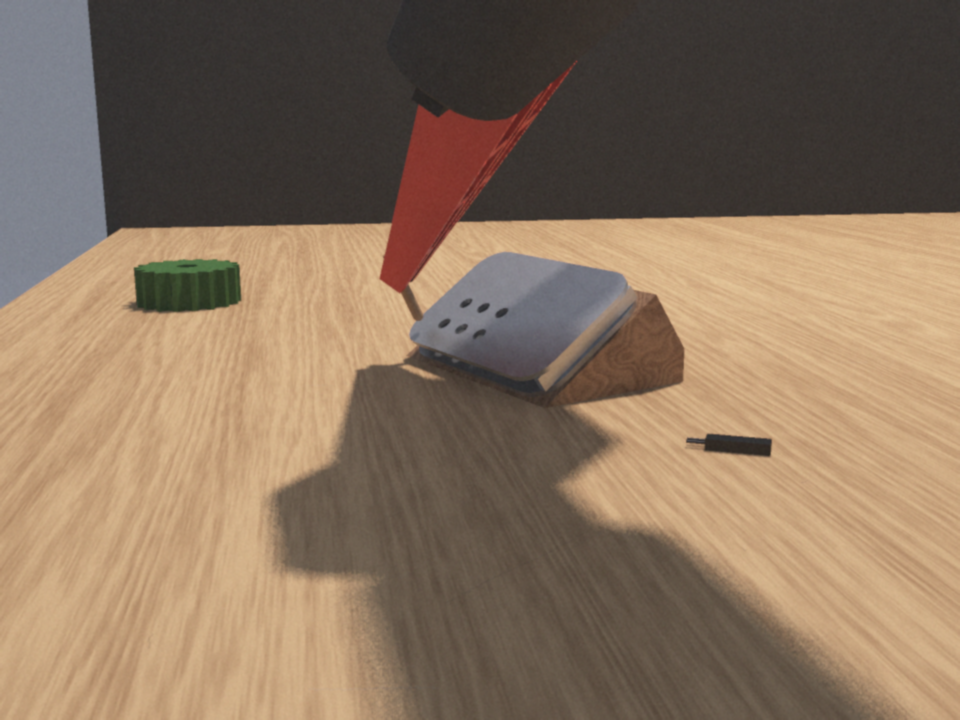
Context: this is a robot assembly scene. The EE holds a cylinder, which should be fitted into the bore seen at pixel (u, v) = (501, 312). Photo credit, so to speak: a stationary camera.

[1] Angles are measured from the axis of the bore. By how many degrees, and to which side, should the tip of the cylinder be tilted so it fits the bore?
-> 7° to the right
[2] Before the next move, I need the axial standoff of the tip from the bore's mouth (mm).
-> 3.4 mm
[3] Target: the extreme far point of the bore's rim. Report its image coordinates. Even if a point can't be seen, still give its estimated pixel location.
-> (499, 309)
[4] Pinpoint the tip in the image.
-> (420, 320)
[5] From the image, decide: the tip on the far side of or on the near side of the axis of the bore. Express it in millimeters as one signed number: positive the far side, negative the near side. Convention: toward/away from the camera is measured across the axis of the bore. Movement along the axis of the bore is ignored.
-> 26.0
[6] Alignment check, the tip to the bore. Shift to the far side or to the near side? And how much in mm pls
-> near side, 26.0 mm
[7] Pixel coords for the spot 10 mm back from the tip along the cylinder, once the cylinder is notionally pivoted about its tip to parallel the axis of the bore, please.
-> (407, 301)
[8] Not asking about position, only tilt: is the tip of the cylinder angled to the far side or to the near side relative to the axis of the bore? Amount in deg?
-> near side, 8 deg
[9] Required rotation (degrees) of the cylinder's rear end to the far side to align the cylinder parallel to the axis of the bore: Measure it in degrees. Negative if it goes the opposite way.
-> -8
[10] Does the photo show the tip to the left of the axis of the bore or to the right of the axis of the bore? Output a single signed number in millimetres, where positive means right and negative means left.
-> -28.3
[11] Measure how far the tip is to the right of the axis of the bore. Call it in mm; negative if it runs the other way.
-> -28.3
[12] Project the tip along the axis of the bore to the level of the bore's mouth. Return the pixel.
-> (424, 326)
